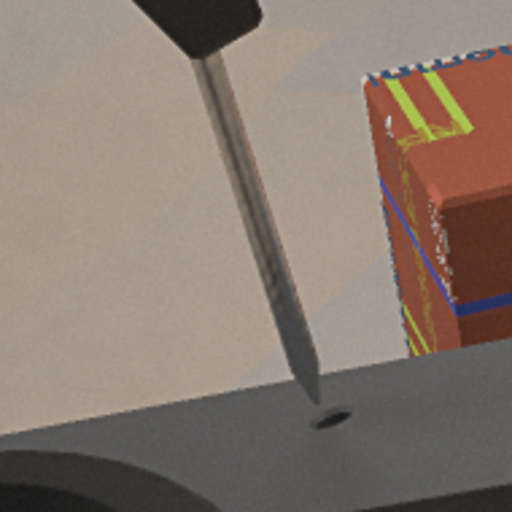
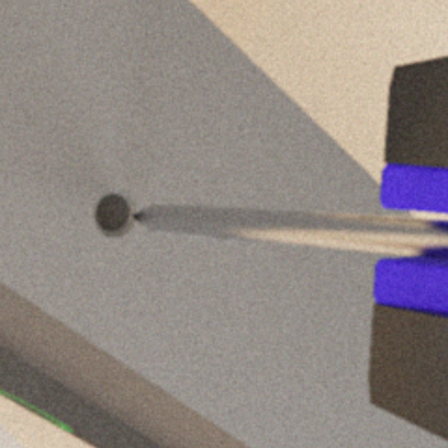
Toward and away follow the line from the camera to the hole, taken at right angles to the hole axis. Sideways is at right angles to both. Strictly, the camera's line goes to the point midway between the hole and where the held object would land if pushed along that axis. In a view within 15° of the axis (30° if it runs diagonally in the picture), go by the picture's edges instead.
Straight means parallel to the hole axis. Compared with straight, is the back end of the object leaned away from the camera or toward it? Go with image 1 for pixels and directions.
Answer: Toward the camera

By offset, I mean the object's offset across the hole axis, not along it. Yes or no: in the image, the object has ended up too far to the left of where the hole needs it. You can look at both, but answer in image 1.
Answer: Yes

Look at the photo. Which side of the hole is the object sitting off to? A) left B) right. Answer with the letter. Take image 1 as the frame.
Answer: A

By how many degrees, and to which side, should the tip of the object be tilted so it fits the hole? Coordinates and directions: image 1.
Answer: 4° to the right

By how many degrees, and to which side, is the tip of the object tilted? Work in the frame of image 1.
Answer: 4° to the left
